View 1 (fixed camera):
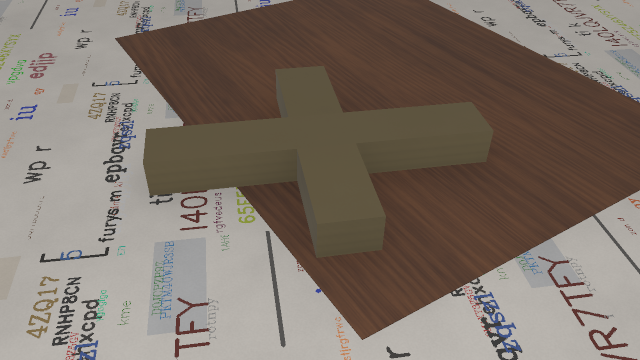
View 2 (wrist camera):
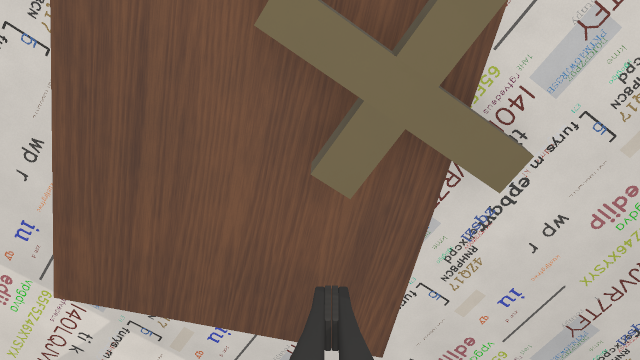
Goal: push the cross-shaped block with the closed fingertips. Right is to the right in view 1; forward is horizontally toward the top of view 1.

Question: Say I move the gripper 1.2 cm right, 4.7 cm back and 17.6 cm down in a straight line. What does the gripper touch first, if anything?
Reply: The cross-shaped block
